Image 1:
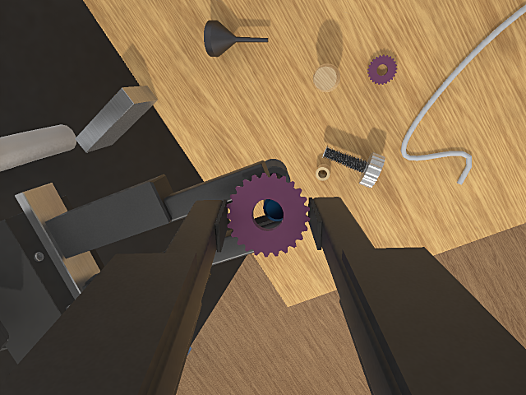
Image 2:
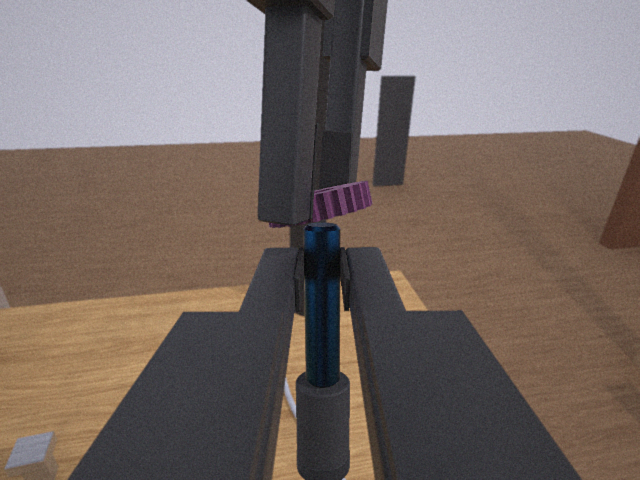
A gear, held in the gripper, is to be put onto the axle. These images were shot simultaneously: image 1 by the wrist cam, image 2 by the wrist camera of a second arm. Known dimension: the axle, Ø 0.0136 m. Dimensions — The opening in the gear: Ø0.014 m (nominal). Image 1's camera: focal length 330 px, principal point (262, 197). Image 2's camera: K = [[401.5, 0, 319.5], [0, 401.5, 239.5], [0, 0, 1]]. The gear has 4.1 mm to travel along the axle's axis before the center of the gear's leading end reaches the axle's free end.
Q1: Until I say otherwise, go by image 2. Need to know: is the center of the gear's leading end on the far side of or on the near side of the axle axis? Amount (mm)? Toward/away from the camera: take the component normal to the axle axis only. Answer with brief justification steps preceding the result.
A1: Image 2: leading end at (320, 215), axle at (321, 224)
Image 1: leading end at (268, 213), axle at (277, 208)
Let g be the gap along the axis, d the offset away from image 2's camera, and s the offset to the right in image 2
s ≈ -0.4 mm
In image 2 it looks 3.4 mm out along the axis: 0.99 g + 0.15 d = 3.4
In image 1 it looks -4.4 mm across the axis (right is positive): 0.97 d + 0.24 s = -4.4
Solving: g = 4.1 mm, d = -4.4 mm
Final answer: near side, 4.4 mm
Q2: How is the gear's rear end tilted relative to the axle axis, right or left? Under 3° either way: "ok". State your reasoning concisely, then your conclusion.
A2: Leading end at (320, 215)
10 mm back along its center line: (314, 187)
If it were straight, that would be at (320, 186)
The difference has a component of 6.1 px left
At about 2.88 px/mm, that's 6.1 / 2.88 = 2.1 mm
Its rear end leans asin(2.1 / 10) = 12° that way, so its leading end points right
Final answer: left
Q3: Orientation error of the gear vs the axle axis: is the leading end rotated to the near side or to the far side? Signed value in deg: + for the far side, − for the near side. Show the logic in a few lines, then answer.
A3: If it were straight, the gear would be seen about 83° from end-on
It's seen about 84° from end-on
Its rear end leans 84 - 83 = 1° to the far side, so its leading end points to the near side
Final answer: -1
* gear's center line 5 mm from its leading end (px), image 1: (267, 214)
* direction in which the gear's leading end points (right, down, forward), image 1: [0.06, -0.03, 1.00]
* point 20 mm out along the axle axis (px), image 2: (321, 168)
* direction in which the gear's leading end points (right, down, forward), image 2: [0.22, 0.96, 0.16]
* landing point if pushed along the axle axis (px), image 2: (320, 226)
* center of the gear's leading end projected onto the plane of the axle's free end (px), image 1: (268, 211)
